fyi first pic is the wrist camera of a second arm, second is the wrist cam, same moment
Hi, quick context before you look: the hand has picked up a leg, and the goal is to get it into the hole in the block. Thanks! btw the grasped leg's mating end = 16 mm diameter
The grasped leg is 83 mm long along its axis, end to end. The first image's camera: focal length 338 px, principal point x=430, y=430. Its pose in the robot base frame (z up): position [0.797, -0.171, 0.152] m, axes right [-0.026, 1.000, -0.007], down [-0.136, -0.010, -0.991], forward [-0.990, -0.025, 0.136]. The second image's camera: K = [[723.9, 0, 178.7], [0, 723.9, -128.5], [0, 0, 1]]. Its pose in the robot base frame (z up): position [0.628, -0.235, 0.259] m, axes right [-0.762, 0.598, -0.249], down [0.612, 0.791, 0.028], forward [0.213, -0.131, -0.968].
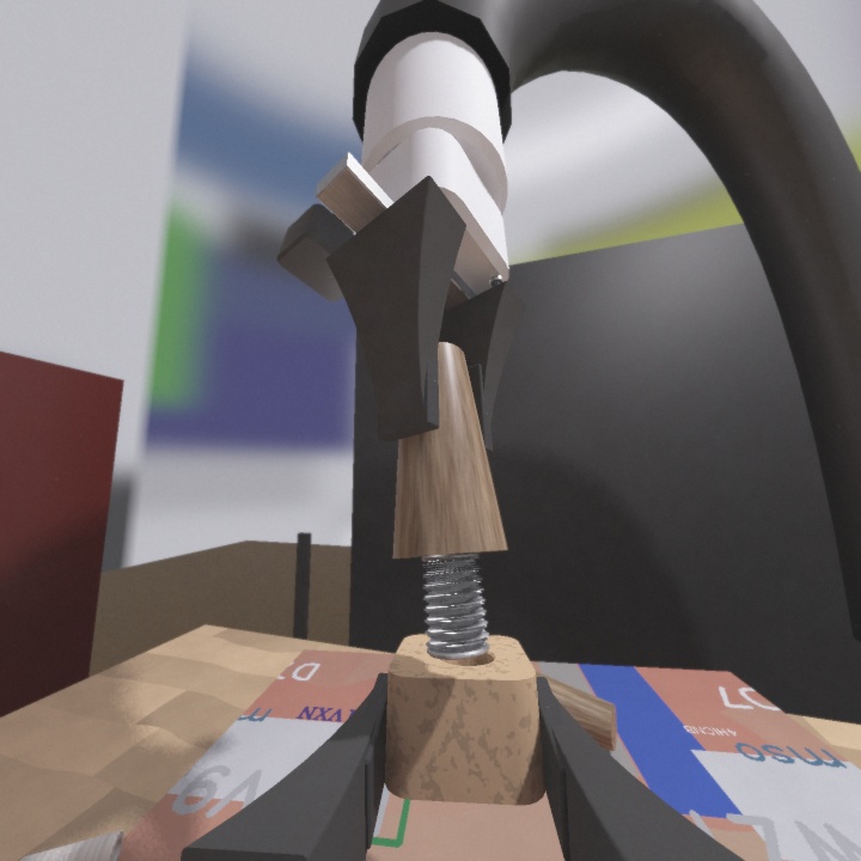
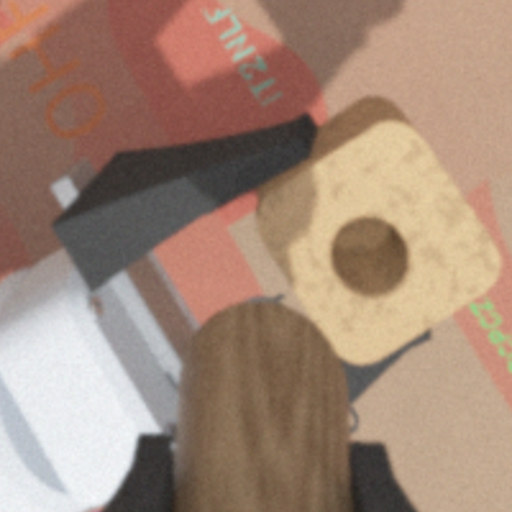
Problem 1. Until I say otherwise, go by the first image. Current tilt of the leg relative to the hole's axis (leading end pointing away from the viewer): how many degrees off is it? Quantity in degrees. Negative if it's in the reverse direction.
-3
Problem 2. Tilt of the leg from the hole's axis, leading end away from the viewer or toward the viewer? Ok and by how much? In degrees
3° toward
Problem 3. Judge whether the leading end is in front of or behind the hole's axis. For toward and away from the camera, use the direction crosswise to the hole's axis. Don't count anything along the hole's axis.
In front
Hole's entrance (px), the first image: x=466, y=655
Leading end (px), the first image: x=458, y=651
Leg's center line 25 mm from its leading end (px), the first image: x=449, y=544
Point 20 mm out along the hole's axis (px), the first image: x=464, y=585
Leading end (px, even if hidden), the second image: x=262, y=334
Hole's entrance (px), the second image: x=369, y=256
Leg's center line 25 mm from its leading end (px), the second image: x=262, y=399
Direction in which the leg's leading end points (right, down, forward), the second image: [0.11, 0.16, 0.98]
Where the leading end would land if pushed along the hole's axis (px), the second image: x=262, y=313
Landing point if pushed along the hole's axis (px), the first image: x=459, y=692
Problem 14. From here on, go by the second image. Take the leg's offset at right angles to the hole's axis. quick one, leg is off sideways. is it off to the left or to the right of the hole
to the left
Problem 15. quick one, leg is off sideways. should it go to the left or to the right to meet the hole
to the right
